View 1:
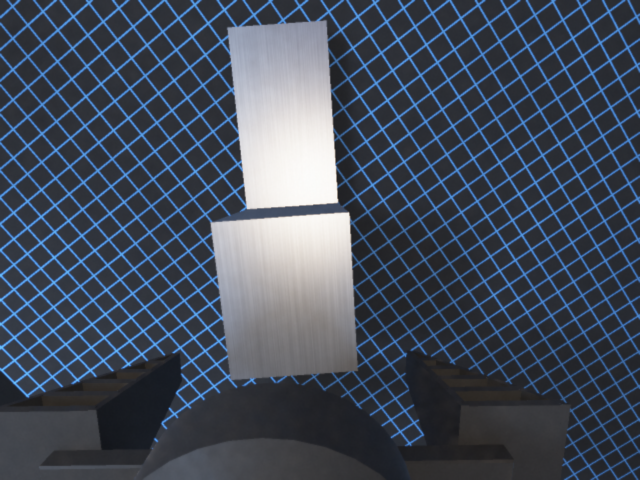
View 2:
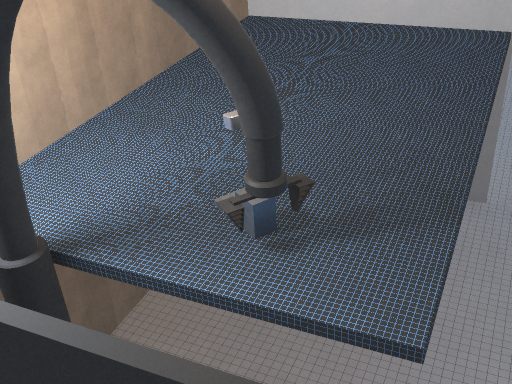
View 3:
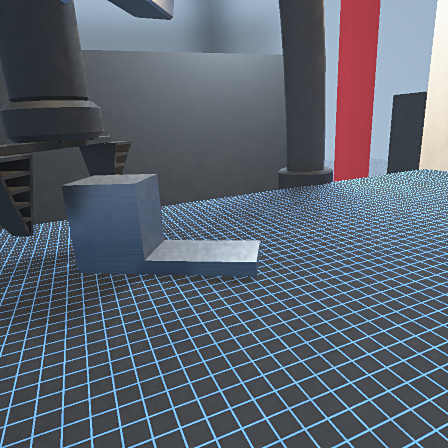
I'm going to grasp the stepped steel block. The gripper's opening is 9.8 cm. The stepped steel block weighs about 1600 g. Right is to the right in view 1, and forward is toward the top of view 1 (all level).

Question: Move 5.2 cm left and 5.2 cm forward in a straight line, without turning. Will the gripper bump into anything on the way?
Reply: Yes
